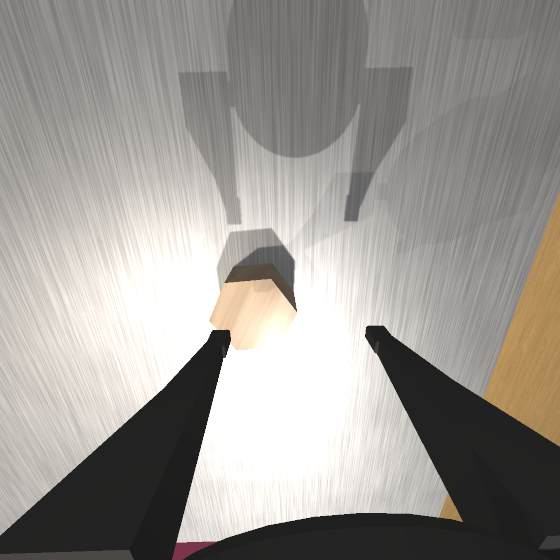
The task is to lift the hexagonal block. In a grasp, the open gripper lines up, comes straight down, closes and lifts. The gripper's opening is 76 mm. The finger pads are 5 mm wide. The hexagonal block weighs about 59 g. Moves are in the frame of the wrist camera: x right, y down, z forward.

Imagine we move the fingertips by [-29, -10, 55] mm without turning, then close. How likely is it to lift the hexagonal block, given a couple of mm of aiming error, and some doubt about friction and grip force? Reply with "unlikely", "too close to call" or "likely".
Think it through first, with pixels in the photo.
Open fingertips: [208, 307] and [304, 304]
Their height above the table: 17 mm
Way in: clear.
The fingers overlap it by 20 mm from their tips.
Width at the pads: 63 mm
Once gripped, the pads press on it about 15° from head-on.
Weight: about 59 g
Center of mass: [255, 305], 2 mm horizontally from the middle of where it's gripped
The pads can hold that.
Answer: likely
